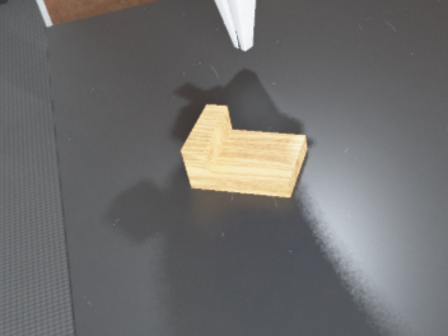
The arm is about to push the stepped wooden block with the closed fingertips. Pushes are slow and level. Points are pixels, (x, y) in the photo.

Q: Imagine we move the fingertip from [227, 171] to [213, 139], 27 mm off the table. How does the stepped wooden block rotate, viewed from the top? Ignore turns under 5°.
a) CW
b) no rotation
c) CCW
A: a
